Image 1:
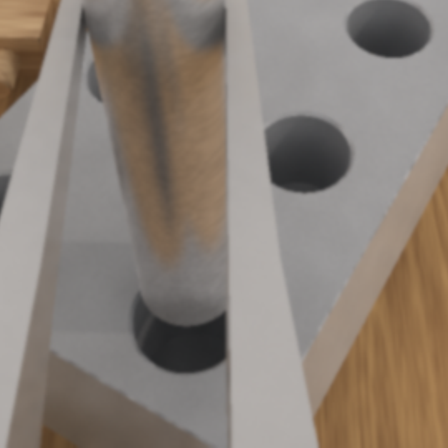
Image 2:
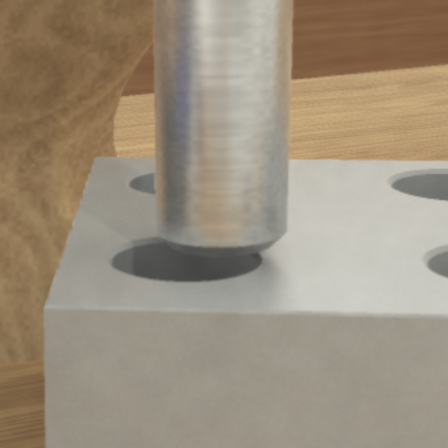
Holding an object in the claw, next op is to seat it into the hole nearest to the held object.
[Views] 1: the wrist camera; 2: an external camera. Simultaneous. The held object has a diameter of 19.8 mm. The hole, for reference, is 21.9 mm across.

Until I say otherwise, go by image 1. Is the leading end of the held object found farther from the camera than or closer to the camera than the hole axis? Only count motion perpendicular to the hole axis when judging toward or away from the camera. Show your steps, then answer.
Image 1: tip at (191, 283), hole at (189, 317)
Image 2: tip at (220, 242), hole at (183, 257)
Let g be the gap along the axis, d the offset away from image 1's camera, and s the offset to the right in image 1
s ≈ 0.8 mm
In image 1 it looks 6.2 mm out along the axis: 0.48 g + 0.88 d = 6.2
In image 2 it looks 2.4 mm out along the axis: 0.96 g + 0.17 d - 0.24 s = 2.4
Solving: g = 1.6 mm, d = 6.2 mm
So: farther

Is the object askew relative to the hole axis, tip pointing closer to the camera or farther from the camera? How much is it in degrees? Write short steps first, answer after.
If it were straight, the object would be seen about 30° from end-on
It's seen about 30° from end-on
Its upper end leans 30 - 30 = 0°
So: 0°

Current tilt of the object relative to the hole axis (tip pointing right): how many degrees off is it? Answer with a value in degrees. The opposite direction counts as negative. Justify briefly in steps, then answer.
Tip at (191, 283)
50 mm back along its center line: (170, 126)
If it were straight, that would be at (180, 122)
The difference has a component of 9.7 px left
At about 6.22 px/mm, that's 9.7 / 6.22 = 1.6 mm
Its upper end leans asin(1.6 / 50) = 2° that way, so its tip points right
So: 2
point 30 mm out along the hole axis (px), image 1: (182, 230)
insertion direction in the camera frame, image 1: [-0.04, 0.73, 0.69]
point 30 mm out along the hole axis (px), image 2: (189, 55)
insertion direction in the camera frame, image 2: [0.02, 0.92, 0.39]
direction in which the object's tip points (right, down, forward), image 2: [0.04, 0.93, 0.37]
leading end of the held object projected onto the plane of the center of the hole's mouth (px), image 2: (220, 252)
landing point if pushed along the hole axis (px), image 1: (191, 288)

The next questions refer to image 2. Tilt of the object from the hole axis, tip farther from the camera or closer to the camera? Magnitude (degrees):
1° closer

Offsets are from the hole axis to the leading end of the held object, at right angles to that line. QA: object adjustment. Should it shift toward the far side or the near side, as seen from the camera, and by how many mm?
Near side, 3.1 mm

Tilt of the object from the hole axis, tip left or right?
right

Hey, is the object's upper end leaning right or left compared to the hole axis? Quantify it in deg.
2° left
